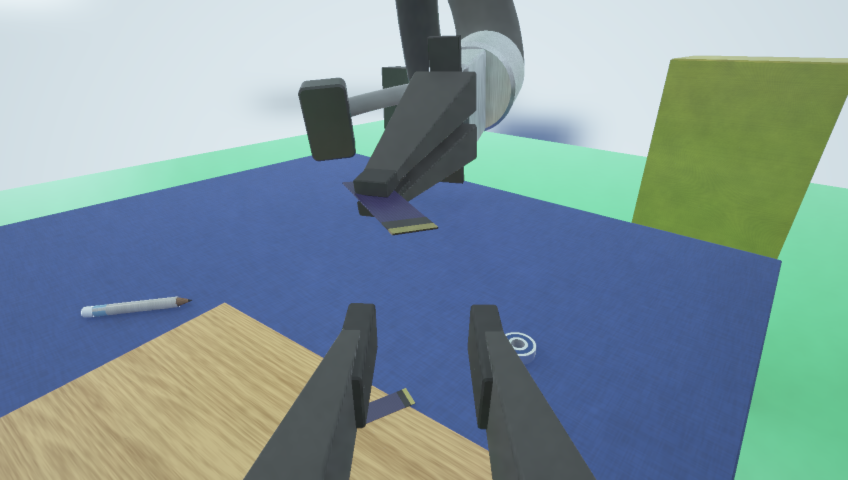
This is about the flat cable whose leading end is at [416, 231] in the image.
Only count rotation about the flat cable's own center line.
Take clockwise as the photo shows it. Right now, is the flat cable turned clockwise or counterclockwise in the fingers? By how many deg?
clockwise, 13°
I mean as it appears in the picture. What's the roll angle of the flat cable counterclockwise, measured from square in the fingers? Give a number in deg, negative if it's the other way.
-13
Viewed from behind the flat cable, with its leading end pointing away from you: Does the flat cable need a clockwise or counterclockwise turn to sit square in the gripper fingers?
clockwise
